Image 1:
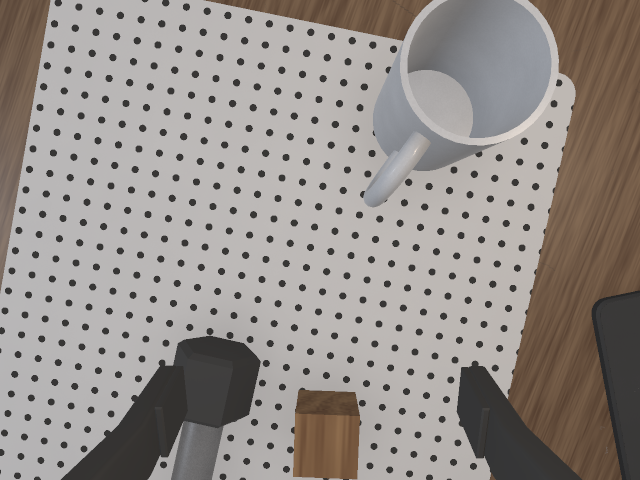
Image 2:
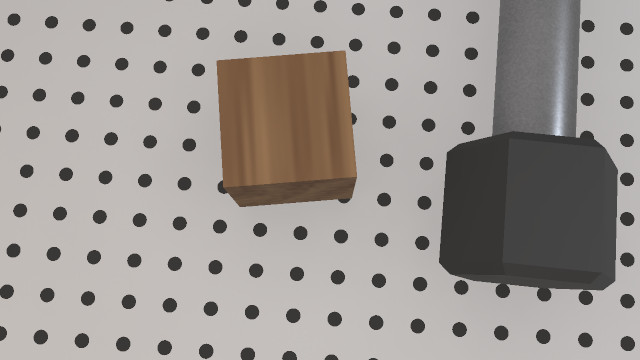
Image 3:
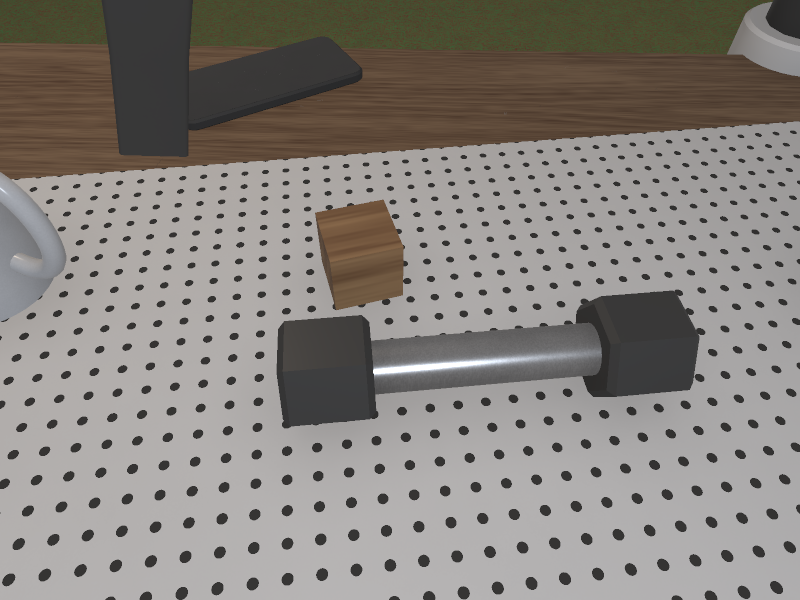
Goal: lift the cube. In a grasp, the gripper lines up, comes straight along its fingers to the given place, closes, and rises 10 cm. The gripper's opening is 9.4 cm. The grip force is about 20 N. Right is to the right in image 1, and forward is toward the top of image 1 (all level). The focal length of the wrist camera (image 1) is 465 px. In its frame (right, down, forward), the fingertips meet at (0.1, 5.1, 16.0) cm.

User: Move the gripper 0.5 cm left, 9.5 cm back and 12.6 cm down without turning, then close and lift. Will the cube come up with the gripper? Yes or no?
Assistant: No

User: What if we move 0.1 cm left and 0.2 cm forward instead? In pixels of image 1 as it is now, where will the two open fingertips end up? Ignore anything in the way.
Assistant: (182, 381) and (455, 382)

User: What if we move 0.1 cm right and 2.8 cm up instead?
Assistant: (160, 424) and (489, 425)

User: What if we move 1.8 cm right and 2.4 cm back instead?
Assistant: (237, 455) and (508, 456)

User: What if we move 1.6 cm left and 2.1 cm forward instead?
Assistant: (139, 328) and (413, 329)

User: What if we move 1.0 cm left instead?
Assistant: (157, 388) and (429, 389)

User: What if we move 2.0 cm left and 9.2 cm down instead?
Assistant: (199, 326) and (372, 327)

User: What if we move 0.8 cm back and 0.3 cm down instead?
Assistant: (188, 406) and (455, 407)

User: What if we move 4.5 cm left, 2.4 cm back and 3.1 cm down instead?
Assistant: (99, 419) and (326, 419)
